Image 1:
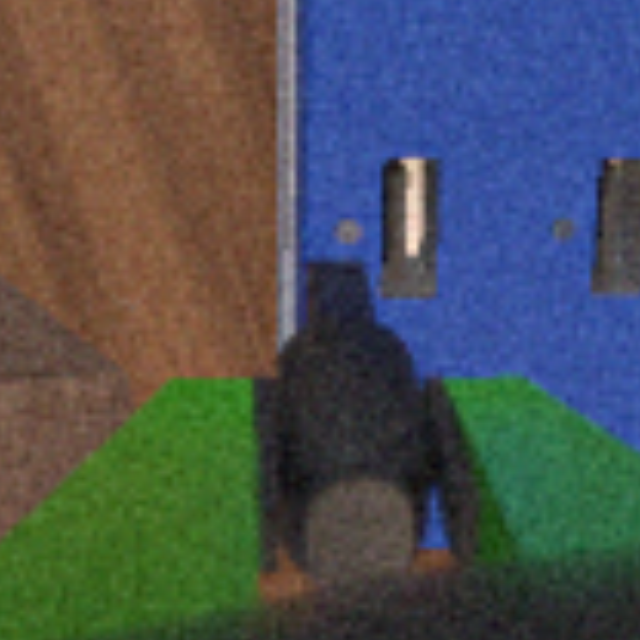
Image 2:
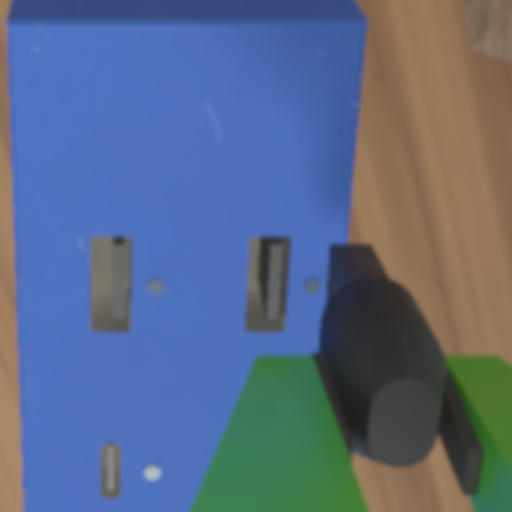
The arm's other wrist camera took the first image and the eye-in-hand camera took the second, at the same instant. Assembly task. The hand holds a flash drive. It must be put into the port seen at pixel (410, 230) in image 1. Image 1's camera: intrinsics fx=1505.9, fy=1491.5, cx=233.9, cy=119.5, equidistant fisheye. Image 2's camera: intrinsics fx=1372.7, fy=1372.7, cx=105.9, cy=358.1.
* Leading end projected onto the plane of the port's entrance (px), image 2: (330, 251)
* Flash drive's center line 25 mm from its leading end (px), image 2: (392, 399)
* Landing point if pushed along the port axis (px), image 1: (325, 279)
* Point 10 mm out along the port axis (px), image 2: (277, 324)
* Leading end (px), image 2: (346, 295)
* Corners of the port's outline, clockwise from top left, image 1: (383, 159), (441, 158), (436, 298), (379, 299)
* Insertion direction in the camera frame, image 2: [0.00, -0.47, 0.88]
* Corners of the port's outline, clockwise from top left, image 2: (249, 236), (291, 236), (285, 332), (244, 332)
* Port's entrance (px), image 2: (267, 285)
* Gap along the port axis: 11.7 mm
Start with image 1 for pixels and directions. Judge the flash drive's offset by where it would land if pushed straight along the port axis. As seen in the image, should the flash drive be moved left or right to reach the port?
Right
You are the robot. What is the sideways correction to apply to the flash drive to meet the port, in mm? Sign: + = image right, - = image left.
+7.9 mm
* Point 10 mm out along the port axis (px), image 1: (424, 269)
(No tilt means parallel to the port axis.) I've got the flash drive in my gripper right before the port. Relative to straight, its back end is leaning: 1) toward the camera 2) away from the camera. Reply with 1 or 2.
2
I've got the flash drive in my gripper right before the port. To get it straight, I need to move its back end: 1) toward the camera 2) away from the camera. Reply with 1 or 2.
1
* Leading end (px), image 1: (333, 330)
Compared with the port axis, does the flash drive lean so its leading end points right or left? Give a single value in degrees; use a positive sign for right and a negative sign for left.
1
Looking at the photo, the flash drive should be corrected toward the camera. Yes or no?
Yes
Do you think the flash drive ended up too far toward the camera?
No
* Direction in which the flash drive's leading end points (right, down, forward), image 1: [0.01, -0.29, 0.96]
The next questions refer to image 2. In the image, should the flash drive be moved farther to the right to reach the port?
No
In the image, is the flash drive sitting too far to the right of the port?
Yes
